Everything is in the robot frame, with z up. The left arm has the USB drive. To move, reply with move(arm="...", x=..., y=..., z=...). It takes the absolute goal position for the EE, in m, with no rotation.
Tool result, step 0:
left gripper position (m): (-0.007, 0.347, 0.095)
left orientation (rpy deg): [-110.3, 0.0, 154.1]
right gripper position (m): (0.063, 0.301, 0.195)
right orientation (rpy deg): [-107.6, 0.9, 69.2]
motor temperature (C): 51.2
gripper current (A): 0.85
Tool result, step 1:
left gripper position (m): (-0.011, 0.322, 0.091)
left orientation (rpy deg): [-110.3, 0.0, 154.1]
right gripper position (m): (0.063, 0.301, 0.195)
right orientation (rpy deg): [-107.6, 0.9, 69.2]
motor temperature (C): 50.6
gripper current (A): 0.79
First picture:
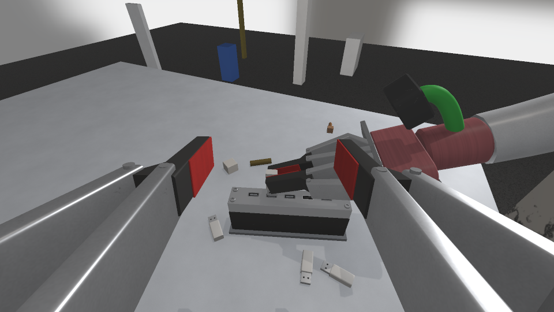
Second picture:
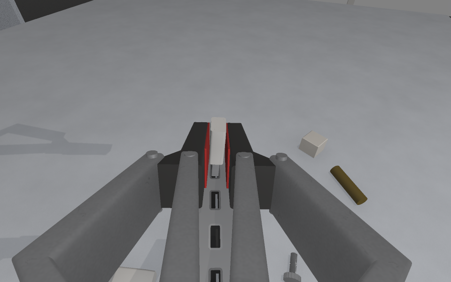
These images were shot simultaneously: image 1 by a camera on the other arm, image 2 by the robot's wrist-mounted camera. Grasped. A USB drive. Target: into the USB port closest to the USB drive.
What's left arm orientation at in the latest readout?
[-110.3, 0.0, 154.1]

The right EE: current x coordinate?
0.063
